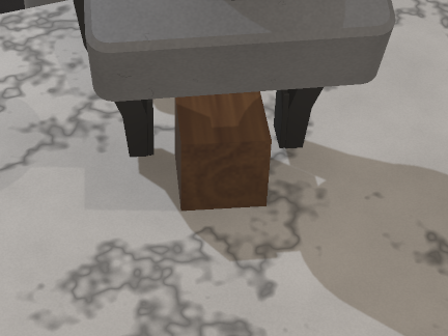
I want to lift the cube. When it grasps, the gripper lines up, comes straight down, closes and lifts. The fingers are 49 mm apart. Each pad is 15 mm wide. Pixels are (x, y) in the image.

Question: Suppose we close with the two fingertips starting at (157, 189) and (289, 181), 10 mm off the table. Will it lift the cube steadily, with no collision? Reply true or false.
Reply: true
